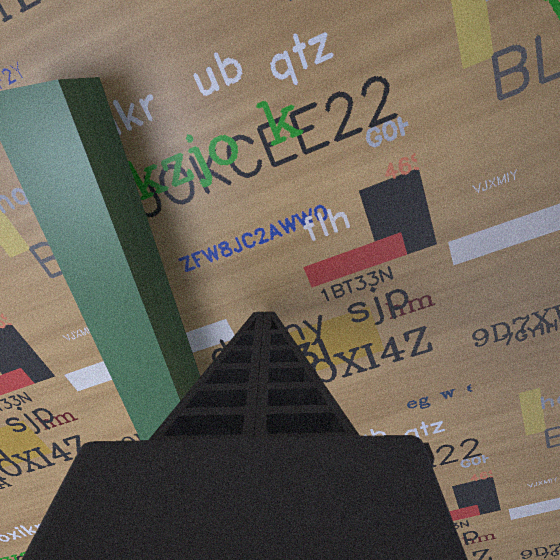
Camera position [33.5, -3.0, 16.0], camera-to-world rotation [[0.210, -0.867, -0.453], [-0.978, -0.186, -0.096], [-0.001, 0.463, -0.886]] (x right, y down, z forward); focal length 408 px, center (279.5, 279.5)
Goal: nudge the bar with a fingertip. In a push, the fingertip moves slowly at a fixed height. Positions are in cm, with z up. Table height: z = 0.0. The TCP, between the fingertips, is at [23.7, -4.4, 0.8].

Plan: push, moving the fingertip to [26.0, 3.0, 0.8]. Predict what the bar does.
It slides, and turns counterclockwise by about 15° (seen from above).

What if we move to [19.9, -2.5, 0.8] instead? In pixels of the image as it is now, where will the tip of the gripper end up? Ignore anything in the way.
[211, 375]
